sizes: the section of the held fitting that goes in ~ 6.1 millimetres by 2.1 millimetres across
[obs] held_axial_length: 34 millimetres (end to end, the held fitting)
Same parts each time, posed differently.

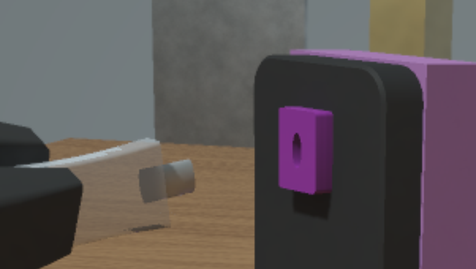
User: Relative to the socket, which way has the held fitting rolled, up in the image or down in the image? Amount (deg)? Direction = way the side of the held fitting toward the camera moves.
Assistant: Down, 3°

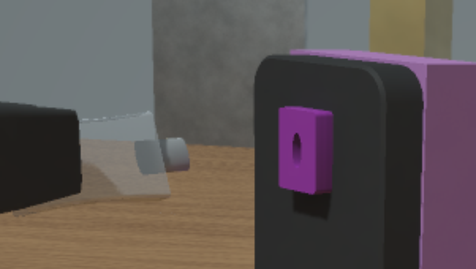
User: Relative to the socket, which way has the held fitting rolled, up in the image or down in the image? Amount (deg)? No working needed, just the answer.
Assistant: Up, 18°

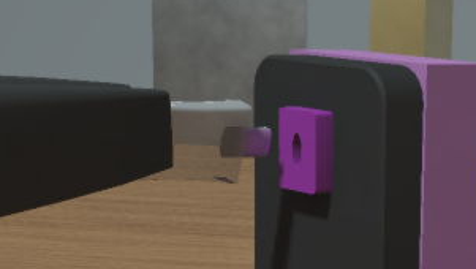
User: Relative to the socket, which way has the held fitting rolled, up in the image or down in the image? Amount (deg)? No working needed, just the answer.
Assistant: Down, 14°

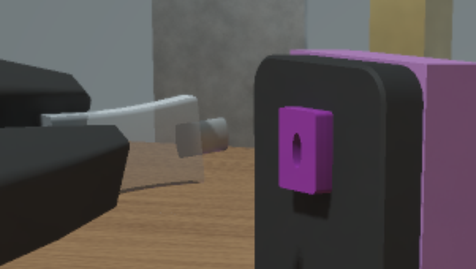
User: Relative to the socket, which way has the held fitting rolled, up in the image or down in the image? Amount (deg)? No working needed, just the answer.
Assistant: Down, 1°
